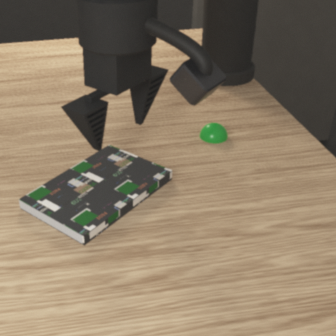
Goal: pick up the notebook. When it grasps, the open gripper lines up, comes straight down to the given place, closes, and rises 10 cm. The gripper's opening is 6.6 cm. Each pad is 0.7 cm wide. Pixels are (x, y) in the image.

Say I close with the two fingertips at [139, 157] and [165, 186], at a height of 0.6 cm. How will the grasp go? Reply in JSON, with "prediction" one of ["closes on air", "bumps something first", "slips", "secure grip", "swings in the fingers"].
{"prediction": "slips"}
